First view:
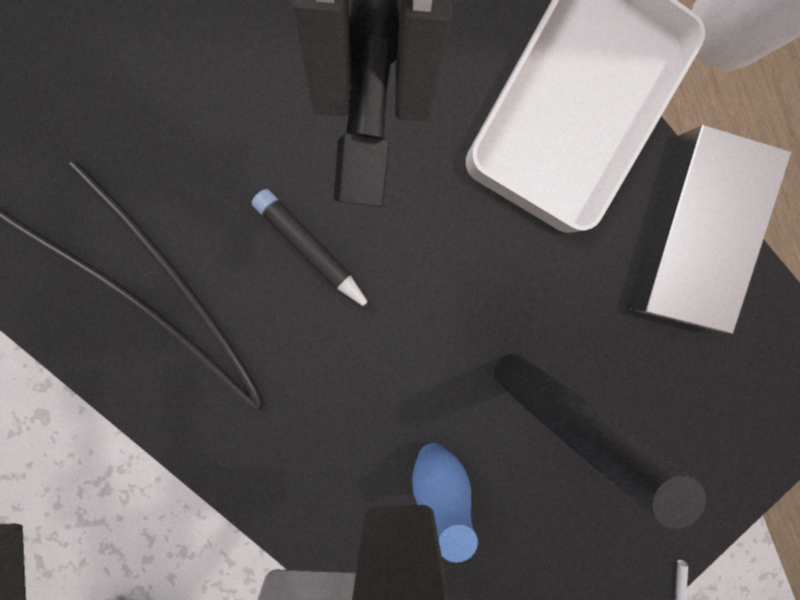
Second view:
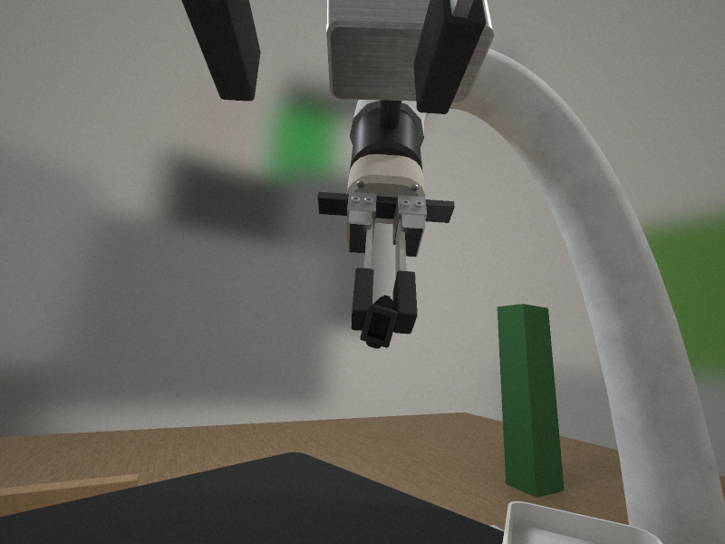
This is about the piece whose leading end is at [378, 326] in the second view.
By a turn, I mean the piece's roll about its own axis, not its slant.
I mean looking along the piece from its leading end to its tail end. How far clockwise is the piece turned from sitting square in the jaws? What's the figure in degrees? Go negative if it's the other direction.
+12.3
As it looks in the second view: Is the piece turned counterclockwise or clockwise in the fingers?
Clockwise
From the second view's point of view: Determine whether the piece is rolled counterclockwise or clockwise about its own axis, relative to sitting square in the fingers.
Clockwise
